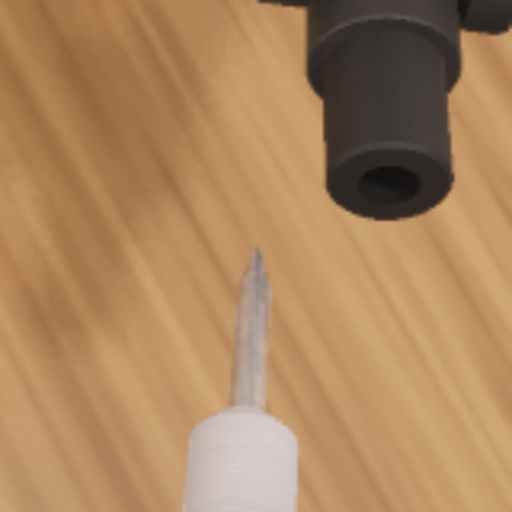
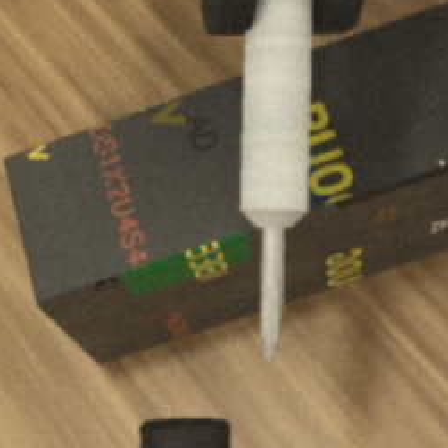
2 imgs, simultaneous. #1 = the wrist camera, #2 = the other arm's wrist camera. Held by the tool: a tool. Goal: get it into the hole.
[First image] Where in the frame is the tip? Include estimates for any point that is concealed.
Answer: [257, 249]

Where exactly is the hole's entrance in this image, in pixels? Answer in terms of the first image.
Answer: [389, 185]

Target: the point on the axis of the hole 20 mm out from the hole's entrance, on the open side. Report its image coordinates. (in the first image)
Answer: [399, 400]

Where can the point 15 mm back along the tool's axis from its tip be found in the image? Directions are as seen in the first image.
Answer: [246, 405]

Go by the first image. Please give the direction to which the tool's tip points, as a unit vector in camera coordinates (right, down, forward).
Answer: [0.10, -0.69, 0.72]

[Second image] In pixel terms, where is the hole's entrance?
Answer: [184, 421]

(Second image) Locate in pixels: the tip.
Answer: [270, 366]

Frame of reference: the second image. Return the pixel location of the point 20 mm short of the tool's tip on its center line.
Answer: [274, 197]

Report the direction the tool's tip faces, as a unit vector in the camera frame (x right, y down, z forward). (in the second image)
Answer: [-0.03, 1.00, -0.04]

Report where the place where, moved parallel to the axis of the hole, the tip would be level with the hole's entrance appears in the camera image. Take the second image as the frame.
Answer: [271, 417]

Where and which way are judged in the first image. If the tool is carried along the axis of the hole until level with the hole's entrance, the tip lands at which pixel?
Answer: [258, 191]

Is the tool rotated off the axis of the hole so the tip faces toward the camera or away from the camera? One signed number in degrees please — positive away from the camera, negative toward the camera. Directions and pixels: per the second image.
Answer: 4.3

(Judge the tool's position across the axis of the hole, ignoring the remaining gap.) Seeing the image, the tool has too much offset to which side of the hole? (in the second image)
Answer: The right

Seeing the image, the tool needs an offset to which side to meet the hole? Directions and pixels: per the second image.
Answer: The left

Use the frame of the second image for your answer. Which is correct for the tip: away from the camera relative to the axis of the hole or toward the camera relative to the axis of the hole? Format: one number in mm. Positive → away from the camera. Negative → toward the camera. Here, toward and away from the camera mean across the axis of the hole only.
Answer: 3.5

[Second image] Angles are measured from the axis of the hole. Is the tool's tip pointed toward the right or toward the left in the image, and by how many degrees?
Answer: Toward the left, 3.3°
